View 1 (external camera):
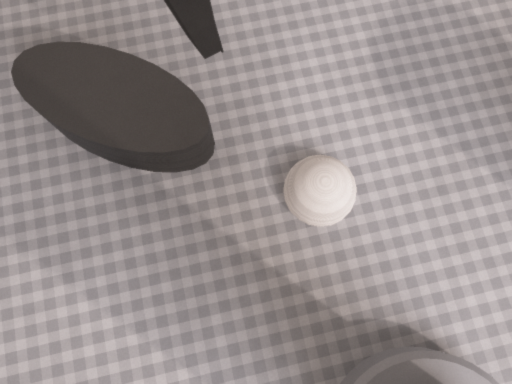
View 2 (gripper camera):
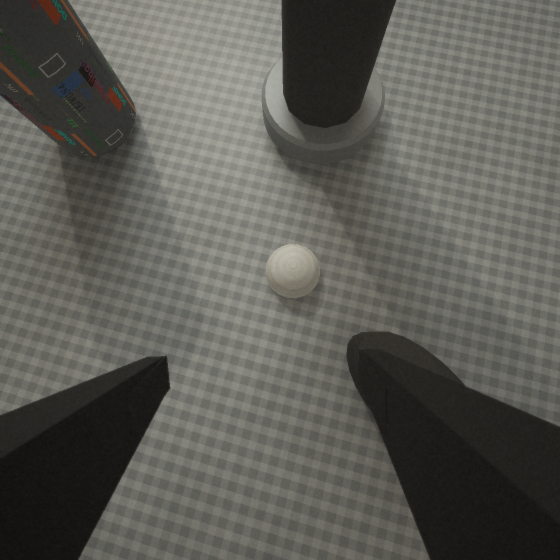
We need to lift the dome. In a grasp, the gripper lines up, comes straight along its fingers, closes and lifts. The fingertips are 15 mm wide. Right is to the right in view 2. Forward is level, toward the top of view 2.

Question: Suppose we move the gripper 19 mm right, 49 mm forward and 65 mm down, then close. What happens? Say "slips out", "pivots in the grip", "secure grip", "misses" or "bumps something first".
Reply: slips out
